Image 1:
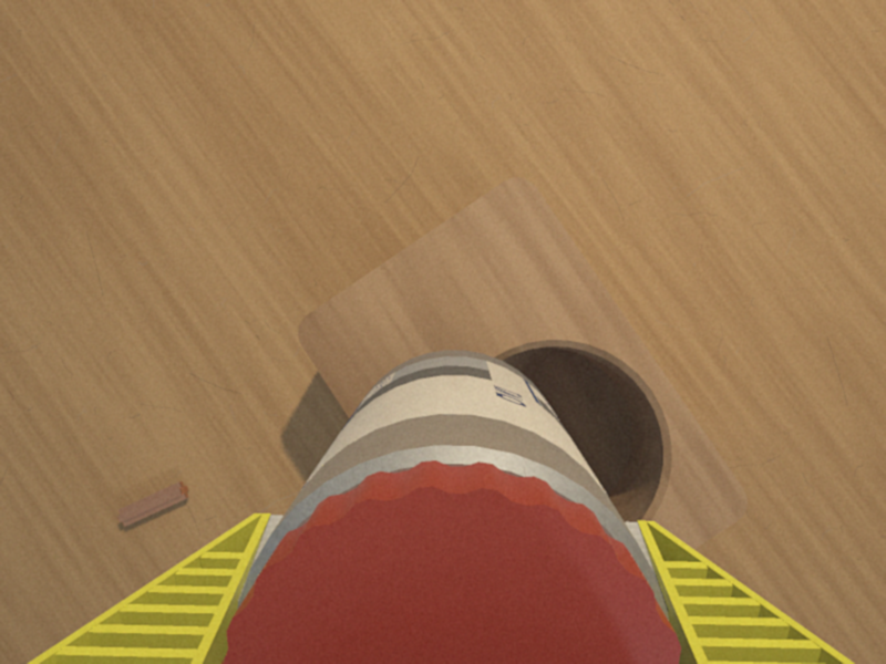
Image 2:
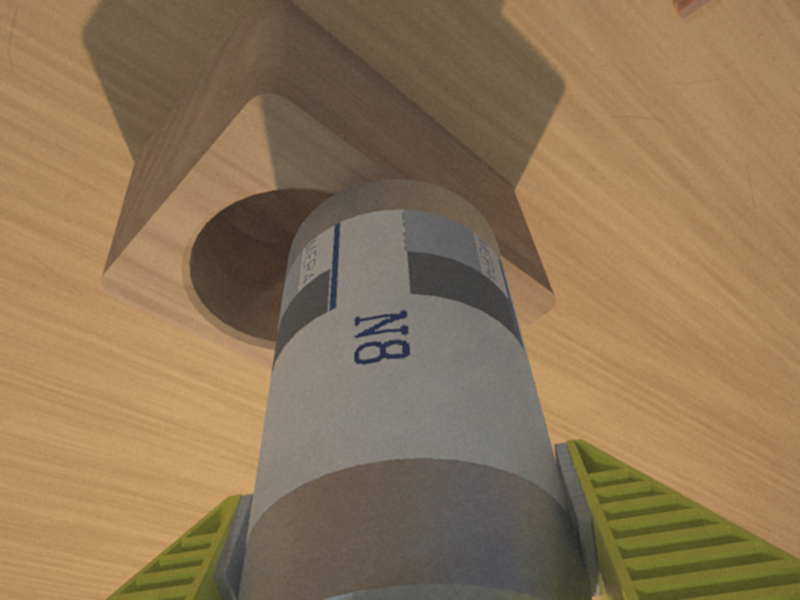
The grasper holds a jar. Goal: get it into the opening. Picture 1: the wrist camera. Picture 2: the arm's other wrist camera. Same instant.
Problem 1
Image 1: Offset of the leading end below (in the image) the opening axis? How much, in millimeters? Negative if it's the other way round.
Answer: 0

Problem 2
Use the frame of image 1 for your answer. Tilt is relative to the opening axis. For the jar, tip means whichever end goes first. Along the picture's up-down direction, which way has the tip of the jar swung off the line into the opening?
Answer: Upward

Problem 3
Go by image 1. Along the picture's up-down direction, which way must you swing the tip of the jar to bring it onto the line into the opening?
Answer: Downward

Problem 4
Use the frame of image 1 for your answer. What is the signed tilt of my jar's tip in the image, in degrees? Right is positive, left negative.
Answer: -3°
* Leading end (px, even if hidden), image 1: (454, 454)
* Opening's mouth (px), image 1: (555, 453)
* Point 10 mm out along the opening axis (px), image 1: (558, 458)
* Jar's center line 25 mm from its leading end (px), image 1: (453, 478)
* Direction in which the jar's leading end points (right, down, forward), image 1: [0.02, -0.09, 1.00]
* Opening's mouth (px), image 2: (297, 278)
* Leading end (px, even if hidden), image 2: (394, 268)
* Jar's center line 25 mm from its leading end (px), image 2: (397, 323)
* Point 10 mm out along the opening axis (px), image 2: (297, 301)
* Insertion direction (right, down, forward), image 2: [-0.11, -0.71, 0.70]
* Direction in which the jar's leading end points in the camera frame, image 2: [-0.04, -0.63, 0.77]
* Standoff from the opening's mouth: 5 mm
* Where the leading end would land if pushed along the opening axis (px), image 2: (392, 256)
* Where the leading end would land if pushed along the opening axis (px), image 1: (455, 451)
